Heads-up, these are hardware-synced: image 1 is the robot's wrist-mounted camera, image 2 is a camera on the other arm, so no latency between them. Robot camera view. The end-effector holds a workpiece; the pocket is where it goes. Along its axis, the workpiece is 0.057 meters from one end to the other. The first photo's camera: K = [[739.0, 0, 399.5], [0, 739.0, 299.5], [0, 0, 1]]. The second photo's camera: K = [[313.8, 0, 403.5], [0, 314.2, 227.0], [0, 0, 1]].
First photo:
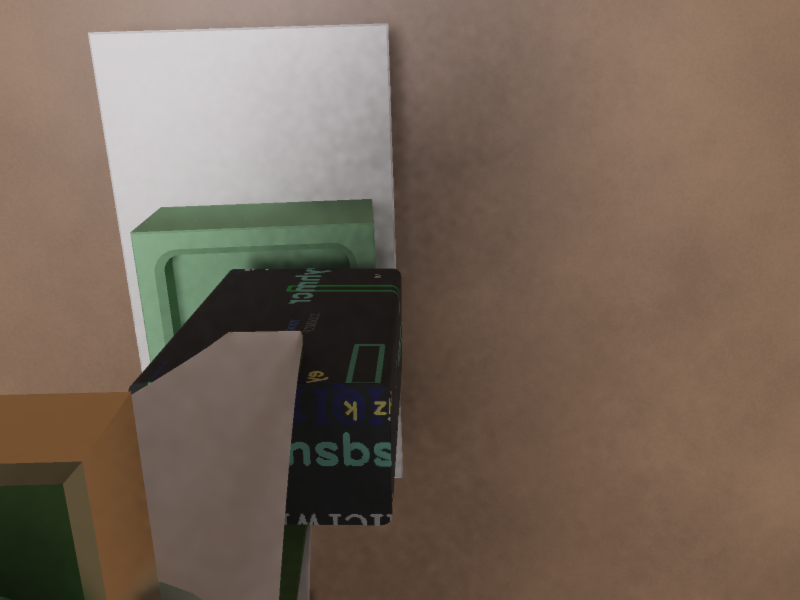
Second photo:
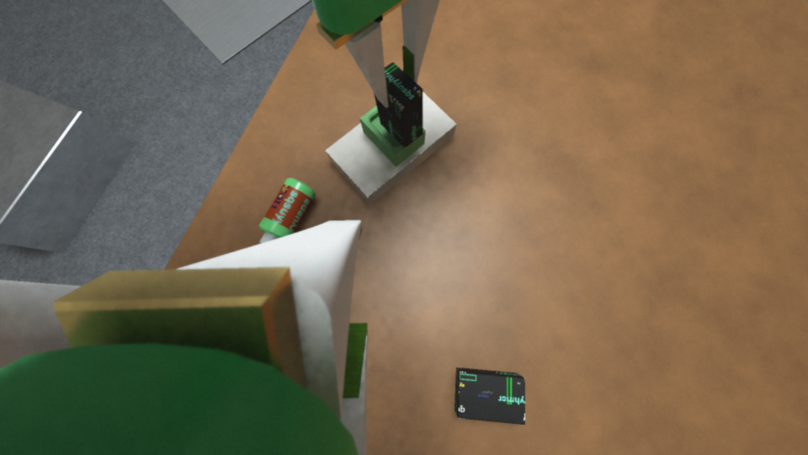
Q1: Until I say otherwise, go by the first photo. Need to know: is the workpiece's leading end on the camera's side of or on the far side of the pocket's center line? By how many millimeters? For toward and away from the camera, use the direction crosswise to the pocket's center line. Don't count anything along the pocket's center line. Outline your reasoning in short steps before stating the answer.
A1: The first photo: tip at (316, 320), pocket at (260, 312)
The second photo: tip at (401, 128), pocket at (392, 124)
Let g be the gap along the axis, d the offset away from the first photo's camera, and s the offset to the right in the first photo
s ≈ 12.4 mm
In the first photo it looks -2.4 mm out along the axis: 0.37 g + 0.93 d - 0.09 s = -2.4
In the second photo it looks -4.4 mm out along the axis: 0.54 g - 0.26 d - 0.8 s = -4.4
Solving: g = 8.0 mm, d = -4.6 mm
So: Camera's side, 4.6 mm
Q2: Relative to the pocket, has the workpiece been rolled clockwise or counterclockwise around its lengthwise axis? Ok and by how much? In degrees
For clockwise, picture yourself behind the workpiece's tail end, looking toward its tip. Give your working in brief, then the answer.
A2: Across its tip, its midline runs from (231, 320) to (401, 320)
Matched to the pocket, that would run from (231, 321) to (401, 318)
So it's rolled about 1° clockwise
So: Clockwise, 1°
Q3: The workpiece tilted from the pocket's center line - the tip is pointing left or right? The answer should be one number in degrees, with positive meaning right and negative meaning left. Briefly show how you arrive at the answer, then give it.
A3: Tip at (316, 320)
10 mm back along its center line: (309, 337)
If it were straight, that would be at (313, 337)
The difference has a component of 3.8 px left
At about 4.86 px/mm, that's 3.8 / 4.86 = 0.8 mm
Its tail end leans asin(0.8 / 10) = 5° that way, so its tip points right
So: 5
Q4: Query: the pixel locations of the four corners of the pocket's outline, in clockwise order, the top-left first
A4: (160, 257), (348, 249), (354, 363), (176, 372)
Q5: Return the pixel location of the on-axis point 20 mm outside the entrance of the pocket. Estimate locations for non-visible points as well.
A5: (248, 346)
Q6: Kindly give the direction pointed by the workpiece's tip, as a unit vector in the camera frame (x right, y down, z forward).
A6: [0.03, -0.32, 0.95]
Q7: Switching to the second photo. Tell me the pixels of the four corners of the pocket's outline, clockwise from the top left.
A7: (367, 118), (389, 102), (417, 129), (395, 147)
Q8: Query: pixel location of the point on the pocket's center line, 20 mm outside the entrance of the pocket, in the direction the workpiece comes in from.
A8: (391, 112)
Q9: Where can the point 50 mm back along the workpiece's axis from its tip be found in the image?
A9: (397, 90)
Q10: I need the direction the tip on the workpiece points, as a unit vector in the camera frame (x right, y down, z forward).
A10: [0.06, 0.31, 0.95]
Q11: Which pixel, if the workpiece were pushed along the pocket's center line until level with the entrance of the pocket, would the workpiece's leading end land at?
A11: (401, 132)
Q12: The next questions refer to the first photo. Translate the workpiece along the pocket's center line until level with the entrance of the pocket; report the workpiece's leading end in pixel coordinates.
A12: (318, 307)
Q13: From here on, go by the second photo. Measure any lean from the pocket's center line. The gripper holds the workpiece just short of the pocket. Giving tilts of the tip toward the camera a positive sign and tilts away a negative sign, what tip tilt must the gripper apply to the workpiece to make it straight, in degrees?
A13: -4°
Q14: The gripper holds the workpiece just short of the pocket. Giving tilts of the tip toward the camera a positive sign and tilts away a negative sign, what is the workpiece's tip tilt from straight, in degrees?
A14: +4°
